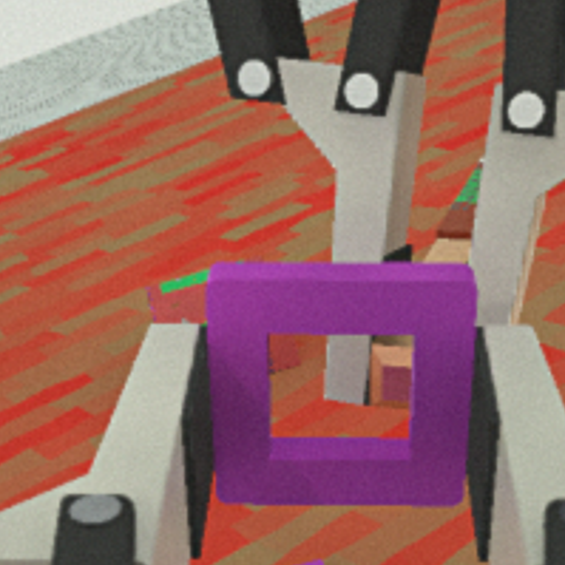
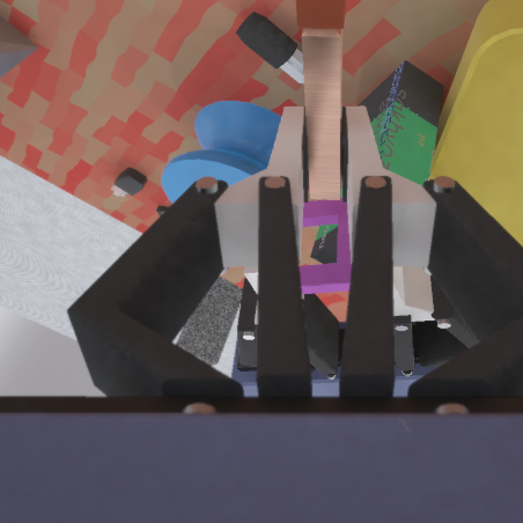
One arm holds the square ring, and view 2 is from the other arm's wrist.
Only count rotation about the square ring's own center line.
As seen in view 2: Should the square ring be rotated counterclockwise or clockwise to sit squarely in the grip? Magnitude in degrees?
0 degrees
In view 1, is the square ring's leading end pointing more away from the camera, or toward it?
Away
